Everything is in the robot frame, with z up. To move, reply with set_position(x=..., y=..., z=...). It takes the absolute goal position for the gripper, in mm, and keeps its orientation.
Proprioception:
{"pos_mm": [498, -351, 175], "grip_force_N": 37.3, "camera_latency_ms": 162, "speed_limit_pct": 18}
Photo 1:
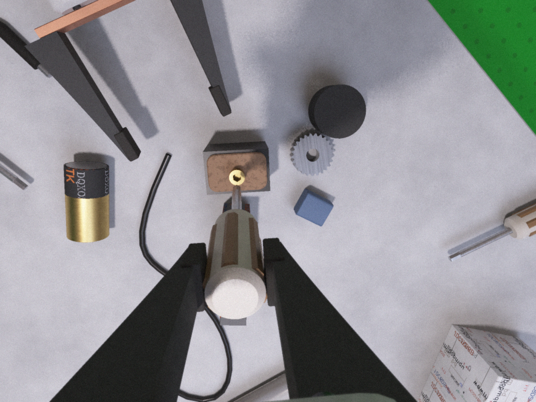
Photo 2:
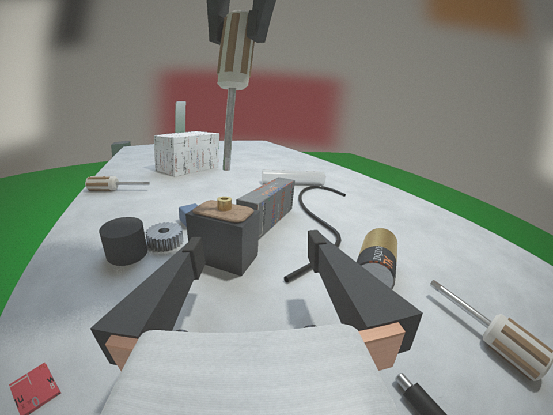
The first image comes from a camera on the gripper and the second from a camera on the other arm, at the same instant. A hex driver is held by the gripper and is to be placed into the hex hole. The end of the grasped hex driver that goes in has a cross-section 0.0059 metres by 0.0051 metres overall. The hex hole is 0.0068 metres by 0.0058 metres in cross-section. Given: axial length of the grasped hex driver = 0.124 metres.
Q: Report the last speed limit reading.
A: 18%
